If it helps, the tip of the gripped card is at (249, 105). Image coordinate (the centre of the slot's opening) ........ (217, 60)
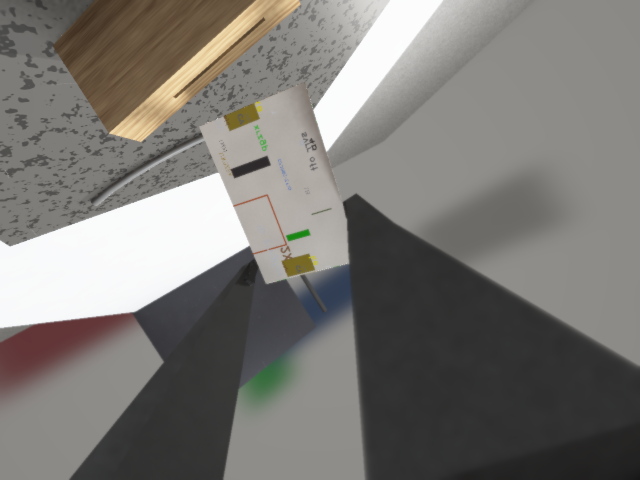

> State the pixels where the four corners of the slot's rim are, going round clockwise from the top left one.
(173, 96), (263, 17), (264, 20), (176, 98)
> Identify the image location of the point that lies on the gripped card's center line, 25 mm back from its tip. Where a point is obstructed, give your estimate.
(269, 159)
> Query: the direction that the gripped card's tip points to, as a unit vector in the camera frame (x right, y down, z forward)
[-0.32, -0.91, -0.27]
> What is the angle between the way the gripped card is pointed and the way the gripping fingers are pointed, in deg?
78
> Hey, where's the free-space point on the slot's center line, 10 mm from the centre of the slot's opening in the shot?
(229, 78)
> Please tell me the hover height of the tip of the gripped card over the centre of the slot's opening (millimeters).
26
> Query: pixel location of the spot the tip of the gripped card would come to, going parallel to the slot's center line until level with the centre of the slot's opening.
(217, 54)
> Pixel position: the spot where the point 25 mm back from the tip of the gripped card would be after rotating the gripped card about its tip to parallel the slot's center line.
(279, 152)
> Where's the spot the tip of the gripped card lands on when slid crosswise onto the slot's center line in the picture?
(248, 109)
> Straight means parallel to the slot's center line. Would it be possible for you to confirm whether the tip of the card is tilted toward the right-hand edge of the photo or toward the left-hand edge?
It is tilted toward the right-hand edge.
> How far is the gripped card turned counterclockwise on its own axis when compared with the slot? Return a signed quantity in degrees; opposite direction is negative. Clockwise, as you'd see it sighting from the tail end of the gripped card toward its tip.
4
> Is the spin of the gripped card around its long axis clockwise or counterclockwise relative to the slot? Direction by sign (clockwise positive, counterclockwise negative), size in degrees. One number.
-4
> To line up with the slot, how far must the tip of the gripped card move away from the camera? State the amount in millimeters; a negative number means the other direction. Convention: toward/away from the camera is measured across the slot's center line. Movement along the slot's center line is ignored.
3
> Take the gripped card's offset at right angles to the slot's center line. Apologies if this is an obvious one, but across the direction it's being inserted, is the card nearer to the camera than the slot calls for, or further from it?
nearer
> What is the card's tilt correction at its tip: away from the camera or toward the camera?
The tip needs 14° away from the camera.
